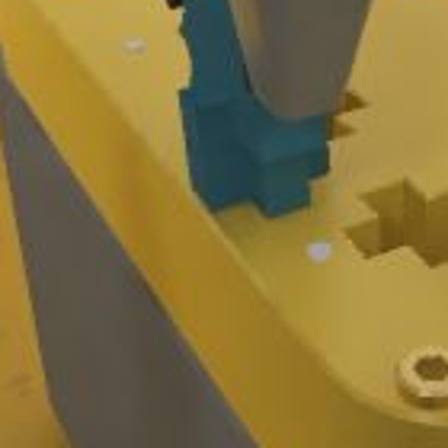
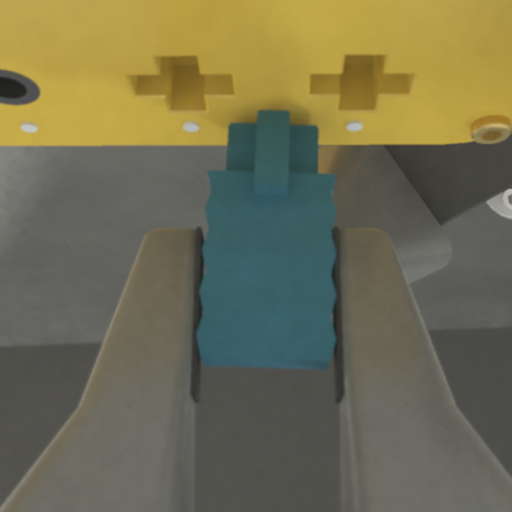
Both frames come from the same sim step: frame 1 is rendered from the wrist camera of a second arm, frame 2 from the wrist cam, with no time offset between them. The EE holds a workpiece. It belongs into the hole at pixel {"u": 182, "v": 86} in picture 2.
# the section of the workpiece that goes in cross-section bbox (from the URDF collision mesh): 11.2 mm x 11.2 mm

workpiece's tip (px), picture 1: (261, 184)
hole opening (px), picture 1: (301, 110)
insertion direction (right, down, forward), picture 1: [0.03, 0.88, 0.47]
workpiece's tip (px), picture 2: (273, 130)
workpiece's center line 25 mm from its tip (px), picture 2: (266, 323)
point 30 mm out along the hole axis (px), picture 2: (169, 338)
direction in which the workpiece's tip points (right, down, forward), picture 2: [0.03, -0.94, 0.34]
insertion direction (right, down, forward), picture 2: [0.01, -0.93, 0.36]
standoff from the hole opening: 0.8 mm
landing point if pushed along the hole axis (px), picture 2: (273, 125)
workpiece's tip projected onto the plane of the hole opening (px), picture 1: (262, 192)
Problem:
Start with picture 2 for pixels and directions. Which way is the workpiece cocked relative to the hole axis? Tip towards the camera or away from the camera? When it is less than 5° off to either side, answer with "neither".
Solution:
neither
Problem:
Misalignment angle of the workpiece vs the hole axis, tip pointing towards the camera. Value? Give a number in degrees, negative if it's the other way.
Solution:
1
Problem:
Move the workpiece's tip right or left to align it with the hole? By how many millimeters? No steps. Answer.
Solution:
left, 11.2 mm
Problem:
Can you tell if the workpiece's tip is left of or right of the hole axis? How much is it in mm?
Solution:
right, 11.2 mm
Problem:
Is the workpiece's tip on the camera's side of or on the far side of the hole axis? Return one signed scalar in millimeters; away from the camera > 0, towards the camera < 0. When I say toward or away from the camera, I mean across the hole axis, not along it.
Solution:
8.3
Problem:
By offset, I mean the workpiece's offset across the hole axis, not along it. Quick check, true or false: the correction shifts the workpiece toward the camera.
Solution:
True
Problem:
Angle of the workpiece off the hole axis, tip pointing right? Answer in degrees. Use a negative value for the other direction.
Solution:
1
